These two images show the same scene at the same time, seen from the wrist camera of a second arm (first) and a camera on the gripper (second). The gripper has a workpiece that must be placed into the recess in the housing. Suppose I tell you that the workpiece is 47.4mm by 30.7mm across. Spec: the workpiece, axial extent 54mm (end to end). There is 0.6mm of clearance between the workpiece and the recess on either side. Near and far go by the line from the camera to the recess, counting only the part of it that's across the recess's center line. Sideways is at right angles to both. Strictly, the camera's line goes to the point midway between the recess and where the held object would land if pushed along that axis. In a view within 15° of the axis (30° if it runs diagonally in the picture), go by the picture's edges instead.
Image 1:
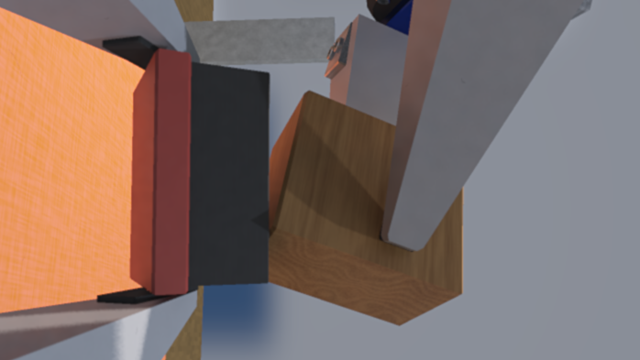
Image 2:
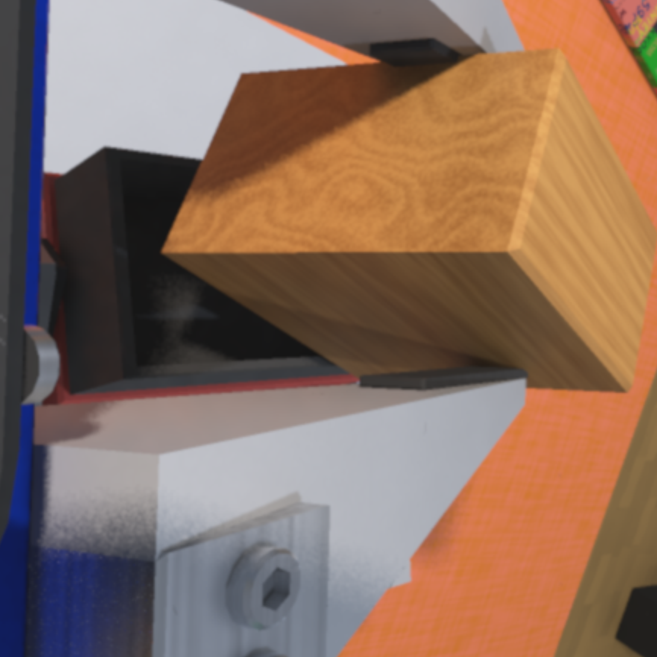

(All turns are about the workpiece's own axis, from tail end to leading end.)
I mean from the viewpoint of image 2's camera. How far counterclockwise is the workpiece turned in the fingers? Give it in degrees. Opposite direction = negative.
-24

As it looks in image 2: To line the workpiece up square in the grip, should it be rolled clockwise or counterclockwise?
counterclockwise

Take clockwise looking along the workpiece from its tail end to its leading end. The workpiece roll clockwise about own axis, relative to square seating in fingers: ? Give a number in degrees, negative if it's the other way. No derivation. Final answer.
24
